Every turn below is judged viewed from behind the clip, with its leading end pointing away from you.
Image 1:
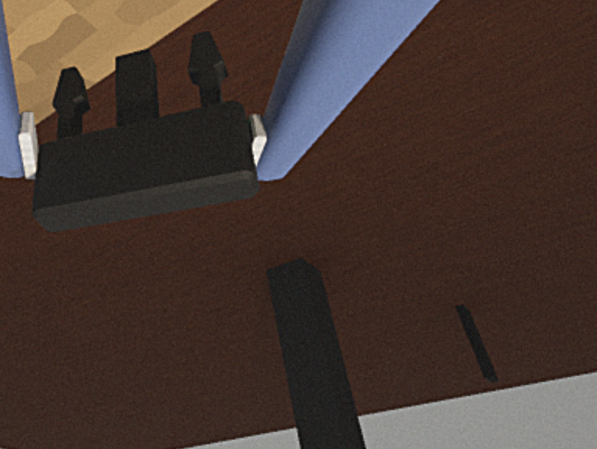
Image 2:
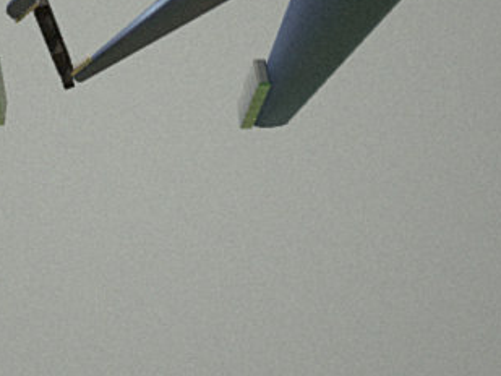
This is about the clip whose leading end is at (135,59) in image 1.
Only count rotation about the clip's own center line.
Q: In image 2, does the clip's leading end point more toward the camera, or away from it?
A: toward

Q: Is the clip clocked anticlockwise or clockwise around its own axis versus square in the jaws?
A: anticlockwise
